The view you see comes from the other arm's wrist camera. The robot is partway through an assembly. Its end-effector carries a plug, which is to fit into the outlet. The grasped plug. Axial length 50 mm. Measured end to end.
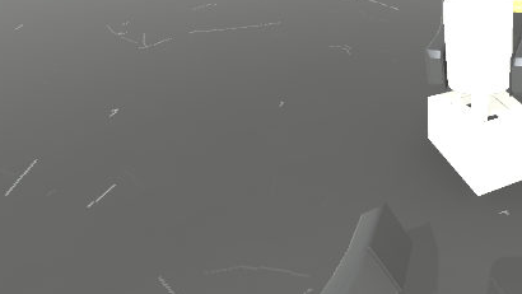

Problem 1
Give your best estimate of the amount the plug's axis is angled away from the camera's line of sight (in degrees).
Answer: 57°
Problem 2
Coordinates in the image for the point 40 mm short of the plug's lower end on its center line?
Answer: x=478, y=25
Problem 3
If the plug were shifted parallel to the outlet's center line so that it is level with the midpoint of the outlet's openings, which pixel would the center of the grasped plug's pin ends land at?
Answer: x=480, y=114
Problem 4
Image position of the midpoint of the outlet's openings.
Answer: x=482, y=110
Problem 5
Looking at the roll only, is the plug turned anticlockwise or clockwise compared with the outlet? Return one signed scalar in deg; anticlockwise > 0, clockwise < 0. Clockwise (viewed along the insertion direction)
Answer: -34
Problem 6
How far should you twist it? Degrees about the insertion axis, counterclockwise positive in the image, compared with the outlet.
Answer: +34
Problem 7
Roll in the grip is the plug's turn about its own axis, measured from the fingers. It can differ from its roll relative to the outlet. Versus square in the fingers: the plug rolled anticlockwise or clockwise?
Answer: Anticlockwise
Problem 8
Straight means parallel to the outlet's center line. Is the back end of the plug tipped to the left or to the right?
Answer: left
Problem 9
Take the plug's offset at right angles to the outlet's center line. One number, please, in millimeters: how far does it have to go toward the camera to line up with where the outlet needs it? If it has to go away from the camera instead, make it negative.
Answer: -3.3 mm
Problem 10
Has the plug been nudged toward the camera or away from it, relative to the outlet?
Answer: Toward it
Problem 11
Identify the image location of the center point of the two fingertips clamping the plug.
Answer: x=476, y=75
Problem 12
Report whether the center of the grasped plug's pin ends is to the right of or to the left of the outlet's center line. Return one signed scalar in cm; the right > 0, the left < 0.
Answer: -0.08
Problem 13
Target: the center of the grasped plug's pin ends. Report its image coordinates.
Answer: x=480, y=112
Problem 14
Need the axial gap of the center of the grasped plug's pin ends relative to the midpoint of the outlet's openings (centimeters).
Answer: 0.11 cm
